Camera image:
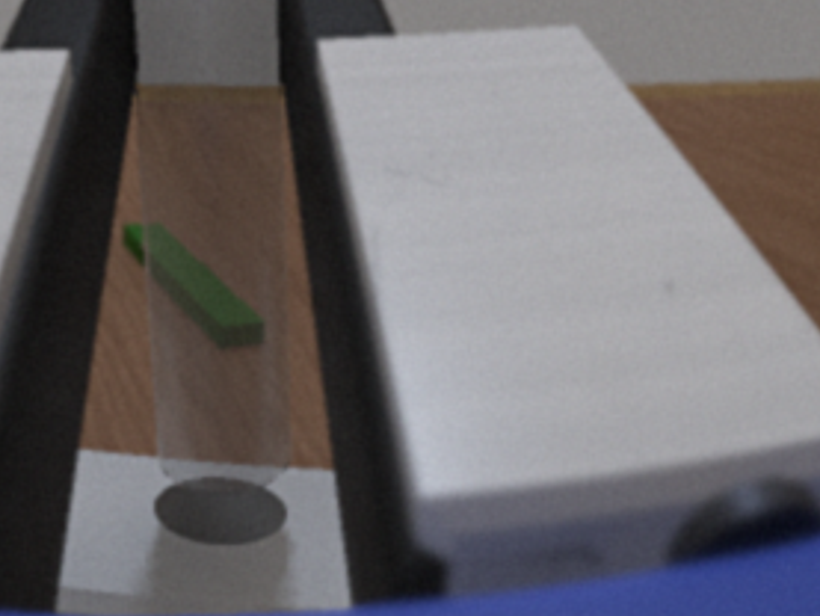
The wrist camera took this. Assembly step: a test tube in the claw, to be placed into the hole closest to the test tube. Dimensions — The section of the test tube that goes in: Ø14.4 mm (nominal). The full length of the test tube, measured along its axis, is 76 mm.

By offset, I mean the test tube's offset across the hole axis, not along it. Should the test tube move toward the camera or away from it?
away
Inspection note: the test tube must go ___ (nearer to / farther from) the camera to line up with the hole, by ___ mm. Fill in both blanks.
Farther from, 1.6 mm
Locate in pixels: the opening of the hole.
[220, 509]
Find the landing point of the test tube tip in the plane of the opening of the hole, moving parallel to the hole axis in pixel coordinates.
[221, 517]
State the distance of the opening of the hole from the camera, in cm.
13.6 cm
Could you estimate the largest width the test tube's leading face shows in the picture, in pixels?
119 px
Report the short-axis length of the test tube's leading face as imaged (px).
60 px
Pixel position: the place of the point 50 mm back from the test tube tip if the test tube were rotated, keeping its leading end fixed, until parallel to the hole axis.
[256, 14]
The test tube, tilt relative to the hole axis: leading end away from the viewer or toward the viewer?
Away
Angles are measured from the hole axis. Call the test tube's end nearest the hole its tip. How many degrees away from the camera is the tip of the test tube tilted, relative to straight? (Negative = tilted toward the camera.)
1.8°
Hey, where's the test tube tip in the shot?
[225, 464]
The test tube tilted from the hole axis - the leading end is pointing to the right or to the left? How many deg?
Right, 5.7°
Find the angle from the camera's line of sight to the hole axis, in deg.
58.0°
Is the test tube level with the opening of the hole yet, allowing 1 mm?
No
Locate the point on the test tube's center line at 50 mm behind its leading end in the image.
[205, 15]
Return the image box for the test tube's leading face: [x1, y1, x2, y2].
[166, 435, 285, 495]
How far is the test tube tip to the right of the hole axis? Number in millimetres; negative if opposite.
0.2
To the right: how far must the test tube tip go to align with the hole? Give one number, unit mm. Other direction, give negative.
-0.2
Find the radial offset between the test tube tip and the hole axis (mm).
1.7 mm
